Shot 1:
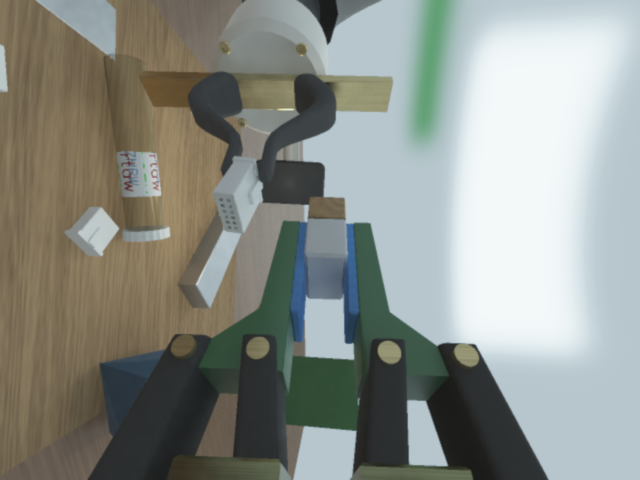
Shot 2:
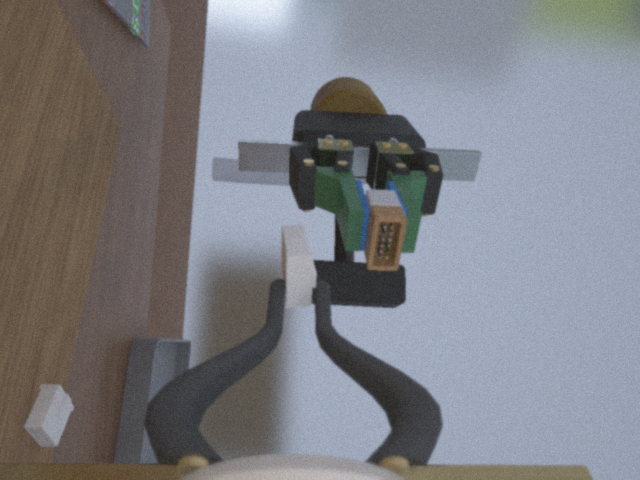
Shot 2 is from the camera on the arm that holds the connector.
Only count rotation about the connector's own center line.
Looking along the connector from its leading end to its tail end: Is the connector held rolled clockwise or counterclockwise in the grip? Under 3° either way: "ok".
ok
